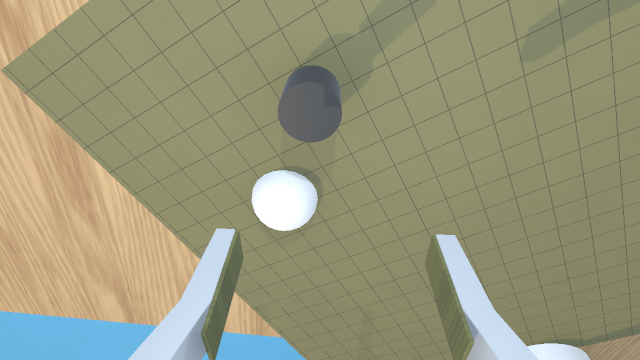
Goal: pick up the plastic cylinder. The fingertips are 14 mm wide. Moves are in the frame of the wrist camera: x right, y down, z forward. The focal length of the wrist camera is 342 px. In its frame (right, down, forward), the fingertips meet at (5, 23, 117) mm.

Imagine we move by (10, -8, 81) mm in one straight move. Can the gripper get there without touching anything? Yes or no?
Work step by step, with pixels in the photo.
Path of the gripper's tip: (334, 246) to (346, 206)
Height above the table: 82 mm to 11 mm
After 71 mm, a finger hits the dome at (282, 217).
Answer: No

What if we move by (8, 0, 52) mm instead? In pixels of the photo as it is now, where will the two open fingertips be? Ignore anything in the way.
(281, 224) and (410, 227)

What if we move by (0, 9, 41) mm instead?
(261, 246) and (399, 250)
